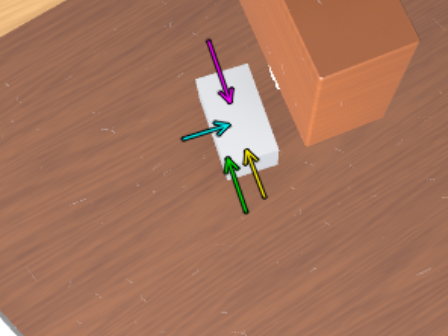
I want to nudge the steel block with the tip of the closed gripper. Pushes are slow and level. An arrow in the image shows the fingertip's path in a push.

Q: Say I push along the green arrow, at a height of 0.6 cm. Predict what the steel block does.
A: It slides, and turns clockwise by about 10° (seen from above).

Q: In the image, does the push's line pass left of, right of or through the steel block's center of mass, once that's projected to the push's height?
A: Left of it

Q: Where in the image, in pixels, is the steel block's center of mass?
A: (237, 122)

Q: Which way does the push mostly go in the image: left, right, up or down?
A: up
